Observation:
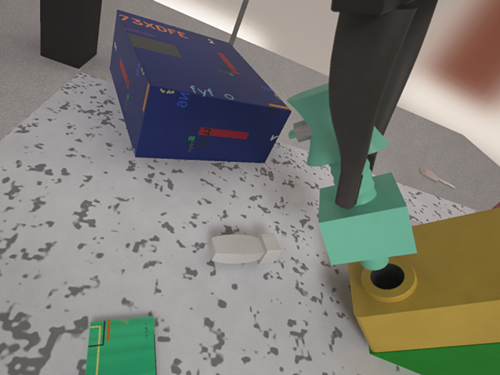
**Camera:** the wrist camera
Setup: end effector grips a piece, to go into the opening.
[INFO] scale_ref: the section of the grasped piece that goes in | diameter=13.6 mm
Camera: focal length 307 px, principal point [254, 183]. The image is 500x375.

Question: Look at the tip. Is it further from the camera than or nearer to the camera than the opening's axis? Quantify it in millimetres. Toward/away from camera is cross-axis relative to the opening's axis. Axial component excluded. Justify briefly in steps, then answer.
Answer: Tip at [374, 261], opening at [387, 276]
Gap along the axis ≈ 8.9 mm
Pushed straight in, it lands at [378, 273]
Its miss has a component of 4.7 px further from the camera
Scale that way ≈ 1.59 px/mm
Offset = 4.7 / 1.59 = 3.0 mm
So: Further, 3.0 mm

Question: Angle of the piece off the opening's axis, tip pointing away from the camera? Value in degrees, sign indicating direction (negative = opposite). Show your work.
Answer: Tip at [374, 261]
50 mm back along its center line: [351, 174]
If it were straight, that would be at [345, 183]
The difference has a component of 8.0 px further from the camera
At about 1.22 px/mm, that's 8.0 / 1.22 = 6.6 mm
Its back end leans asin(6.6 / 50) = 8° that way, so its tip points nearer to the camera
So: -8

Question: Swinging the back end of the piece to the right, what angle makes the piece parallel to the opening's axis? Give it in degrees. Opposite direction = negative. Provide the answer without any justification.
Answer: -4

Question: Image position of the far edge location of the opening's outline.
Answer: [382, 264]

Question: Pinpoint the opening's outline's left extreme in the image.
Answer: [371, 279]

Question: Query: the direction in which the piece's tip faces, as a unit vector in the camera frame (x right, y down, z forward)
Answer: [0.34, 0.87, 0.35]
